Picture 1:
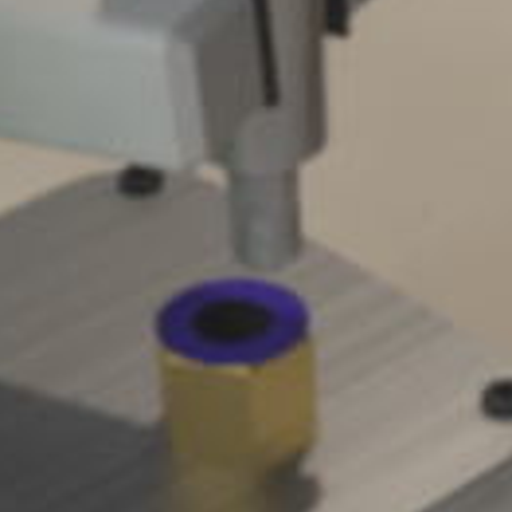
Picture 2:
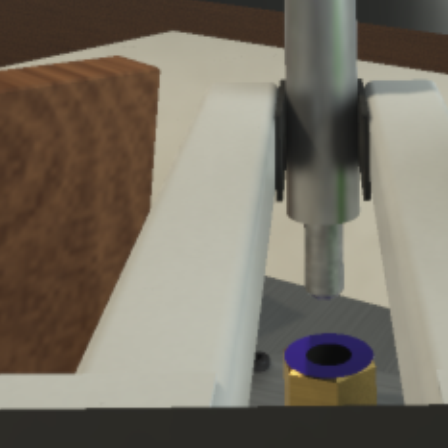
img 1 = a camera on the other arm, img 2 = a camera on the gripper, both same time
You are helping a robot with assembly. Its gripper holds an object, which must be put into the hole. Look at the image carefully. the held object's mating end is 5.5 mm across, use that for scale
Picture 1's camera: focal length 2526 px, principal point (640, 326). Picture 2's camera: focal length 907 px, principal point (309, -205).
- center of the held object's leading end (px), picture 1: (267, 258)
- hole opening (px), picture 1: (232, 321)
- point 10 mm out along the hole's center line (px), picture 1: (225, 214)
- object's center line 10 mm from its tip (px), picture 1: (260, 147)
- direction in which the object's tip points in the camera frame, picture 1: [-0.03, 0.82, 0.57]
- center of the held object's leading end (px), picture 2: (324, 293)
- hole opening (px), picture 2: (328, 354)
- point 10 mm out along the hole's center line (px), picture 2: (327, 277)
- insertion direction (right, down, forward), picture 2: [0.01, 0.99, -0.12]
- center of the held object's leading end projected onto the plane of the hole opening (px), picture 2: (325, 343)
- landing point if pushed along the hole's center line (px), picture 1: (271, 328)
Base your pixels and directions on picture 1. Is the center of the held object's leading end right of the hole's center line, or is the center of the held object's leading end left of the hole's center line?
right
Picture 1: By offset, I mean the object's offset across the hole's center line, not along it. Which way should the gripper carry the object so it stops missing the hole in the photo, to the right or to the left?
It should carry it to the left.
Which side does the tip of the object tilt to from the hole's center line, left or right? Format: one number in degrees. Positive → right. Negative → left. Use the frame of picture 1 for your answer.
0.0
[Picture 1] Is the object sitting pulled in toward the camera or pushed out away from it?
Pulled in toward the camera, 1.2 mm.
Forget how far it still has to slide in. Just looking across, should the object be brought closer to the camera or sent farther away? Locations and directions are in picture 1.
farther away
